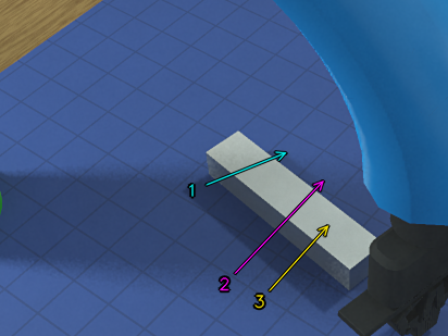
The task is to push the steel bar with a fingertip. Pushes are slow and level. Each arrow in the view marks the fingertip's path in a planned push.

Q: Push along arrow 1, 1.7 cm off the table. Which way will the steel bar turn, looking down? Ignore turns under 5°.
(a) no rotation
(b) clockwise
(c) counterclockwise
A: b
